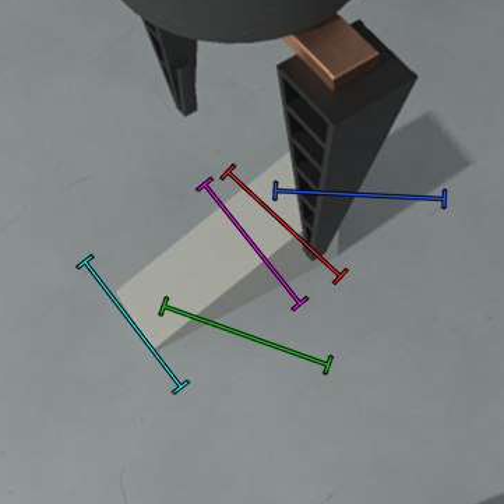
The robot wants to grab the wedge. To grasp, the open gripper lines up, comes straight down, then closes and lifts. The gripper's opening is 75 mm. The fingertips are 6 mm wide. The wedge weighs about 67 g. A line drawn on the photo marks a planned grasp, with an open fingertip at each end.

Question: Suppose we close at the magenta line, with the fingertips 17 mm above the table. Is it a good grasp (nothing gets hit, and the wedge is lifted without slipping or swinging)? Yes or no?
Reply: Yes
